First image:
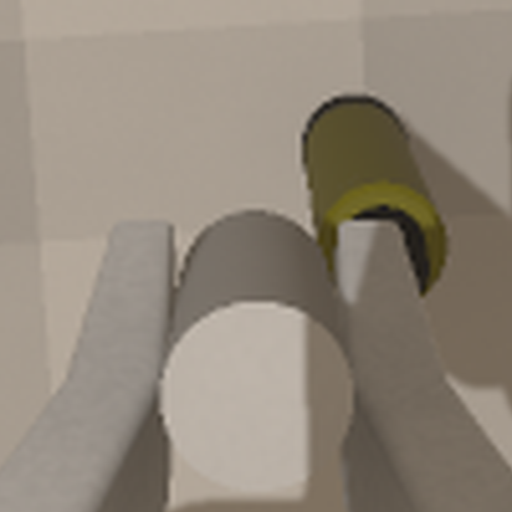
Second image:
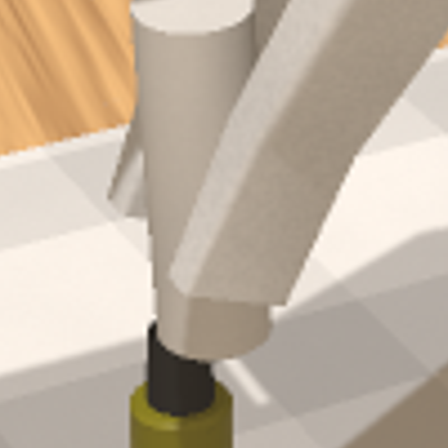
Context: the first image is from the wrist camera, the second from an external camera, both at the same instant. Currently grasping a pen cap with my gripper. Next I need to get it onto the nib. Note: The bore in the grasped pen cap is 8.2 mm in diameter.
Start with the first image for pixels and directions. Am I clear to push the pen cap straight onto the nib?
Not yet. Tilt the pen cap's tail end 2.3° toward the bottom of the picture, pivoting on its leading end. Shift the pen cap 10.1 mm to the right. Then slide it straight on.
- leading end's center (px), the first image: [254, 284]
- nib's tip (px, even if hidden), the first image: [393, 286]
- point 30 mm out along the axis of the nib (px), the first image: [424, 396]
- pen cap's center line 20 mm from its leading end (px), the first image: [256, 340]
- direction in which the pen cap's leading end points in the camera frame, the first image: [0.00, -0.10, 1.00]
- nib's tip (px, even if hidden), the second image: [177, 284]
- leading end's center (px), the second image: [215, 330]
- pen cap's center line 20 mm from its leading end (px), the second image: [202, 153]
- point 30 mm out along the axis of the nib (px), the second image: [169, 16]
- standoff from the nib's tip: 0.7 mm
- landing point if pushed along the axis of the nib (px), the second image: [215, 336]
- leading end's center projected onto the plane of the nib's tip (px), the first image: [254, 282]
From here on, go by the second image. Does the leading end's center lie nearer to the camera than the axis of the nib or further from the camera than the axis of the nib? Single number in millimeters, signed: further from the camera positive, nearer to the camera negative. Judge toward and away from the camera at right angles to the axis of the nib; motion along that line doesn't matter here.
-9.5
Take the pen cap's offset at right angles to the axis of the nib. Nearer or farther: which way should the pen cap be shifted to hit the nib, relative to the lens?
Farther
